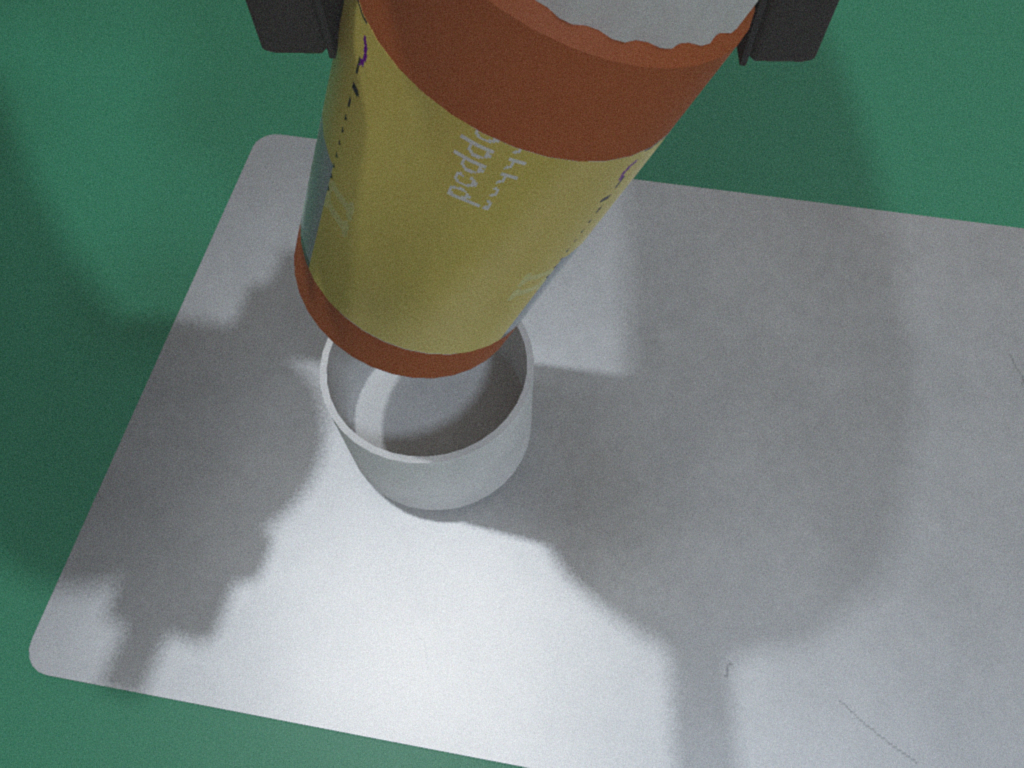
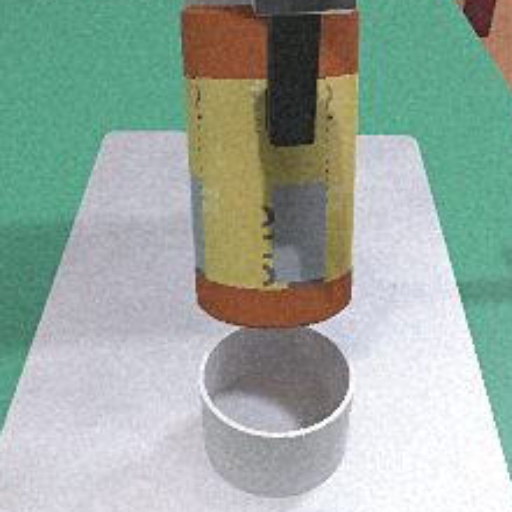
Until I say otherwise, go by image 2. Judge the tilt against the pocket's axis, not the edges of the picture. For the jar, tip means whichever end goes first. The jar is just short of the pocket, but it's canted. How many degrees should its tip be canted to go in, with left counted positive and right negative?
+2°
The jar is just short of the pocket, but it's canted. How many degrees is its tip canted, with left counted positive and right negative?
-2°
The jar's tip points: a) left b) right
b
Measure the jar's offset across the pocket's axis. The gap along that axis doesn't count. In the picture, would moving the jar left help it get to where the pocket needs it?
No
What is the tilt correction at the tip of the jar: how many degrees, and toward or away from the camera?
21° away from the camera
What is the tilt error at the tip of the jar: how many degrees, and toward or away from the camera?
21° toward the camera
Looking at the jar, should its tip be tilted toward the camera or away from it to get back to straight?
away
